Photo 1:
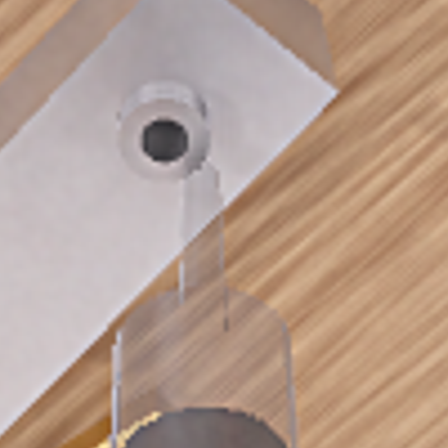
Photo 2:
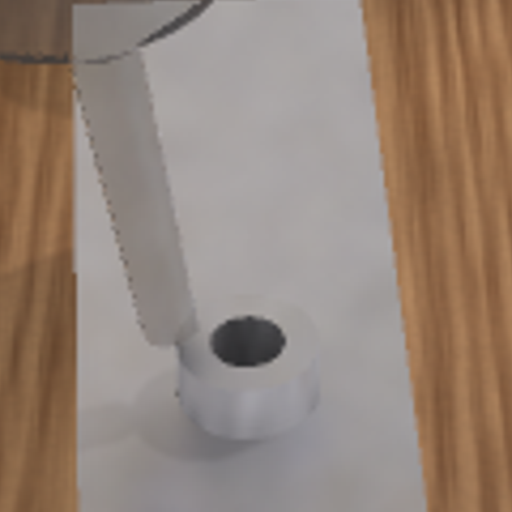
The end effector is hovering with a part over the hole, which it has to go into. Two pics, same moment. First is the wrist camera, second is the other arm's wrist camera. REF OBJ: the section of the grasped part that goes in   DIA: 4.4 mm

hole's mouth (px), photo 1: (164, 140)
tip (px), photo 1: (201, 175)
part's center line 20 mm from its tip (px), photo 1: (203, 323)
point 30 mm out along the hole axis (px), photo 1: (162, 301)
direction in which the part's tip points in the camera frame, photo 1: [-0.04, -0.58, 0.81]
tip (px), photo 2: (171, 331)
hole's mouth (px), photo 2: (247, 341)
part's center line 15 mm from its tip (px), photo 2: (121, 123)
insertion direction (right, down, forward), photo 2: [-0.05, 0.76, 0.64]
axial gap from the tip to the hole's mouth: 1.3 mm
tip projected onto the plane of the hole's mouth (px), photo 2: (172, 346)
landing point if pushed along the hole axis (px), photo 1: (201, 169)
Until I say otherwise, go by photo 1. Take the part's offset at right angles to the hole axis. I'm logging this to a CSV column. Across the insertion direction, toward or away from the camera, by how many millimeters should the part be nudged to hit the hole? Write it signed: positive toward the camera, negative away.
3.1
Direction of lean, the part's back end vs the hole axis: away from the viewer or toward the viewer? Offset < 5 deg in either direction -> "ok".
away
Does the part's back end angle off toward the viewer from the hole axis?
no
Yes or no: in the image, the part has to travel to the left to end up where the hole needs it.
Yes
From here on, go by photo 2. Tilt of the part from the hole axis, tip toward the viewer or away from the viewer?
toward
